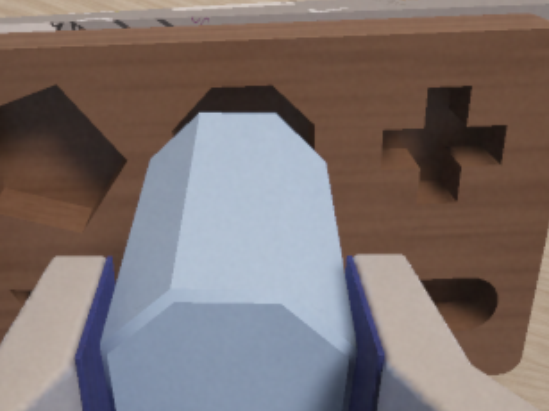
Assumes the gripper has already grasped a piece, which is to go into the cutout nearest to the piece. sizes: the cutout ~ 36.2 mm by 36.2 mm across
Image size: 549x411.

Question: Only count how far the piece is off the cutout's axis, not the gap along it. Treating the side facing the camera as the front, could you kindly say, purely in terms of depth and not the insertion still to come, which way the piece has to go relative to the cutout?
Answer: Toward the back
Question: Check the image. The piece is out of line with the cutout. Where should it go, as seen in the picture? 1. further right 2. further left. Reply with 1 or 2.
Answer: 1
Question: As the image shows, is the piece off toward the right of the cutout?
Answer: No
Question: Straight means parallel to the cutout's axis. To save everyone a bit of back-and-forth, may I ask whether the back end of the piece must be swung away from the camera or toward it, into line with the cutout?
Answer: Toward
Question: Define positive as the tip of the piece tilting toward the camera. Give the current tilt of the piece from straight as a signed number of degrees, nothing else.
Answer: 7.7
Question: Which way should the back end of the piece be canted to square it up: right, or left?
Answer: It should be canted right.
